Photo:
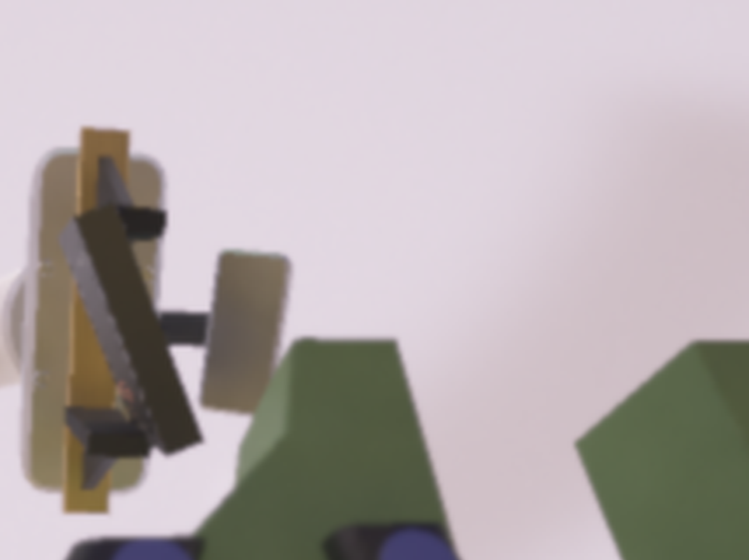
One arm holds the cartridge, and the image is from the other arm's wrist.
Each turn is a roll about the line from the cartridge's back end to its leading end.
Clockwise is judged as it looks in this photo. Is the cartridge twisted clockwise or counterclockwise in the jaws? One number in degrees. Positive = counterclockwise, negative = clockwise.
25
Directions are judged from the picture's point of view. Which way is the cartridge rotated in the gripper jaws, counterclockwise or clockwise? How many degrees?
counterclockwise, 25°
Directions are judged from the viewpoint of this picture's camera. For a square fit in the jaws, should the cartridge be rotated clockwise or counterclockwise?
clockwise
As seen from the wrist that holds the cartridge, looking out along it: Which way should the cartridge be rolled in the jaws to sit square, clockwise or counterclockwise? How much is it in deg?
counterclockwise, 25°
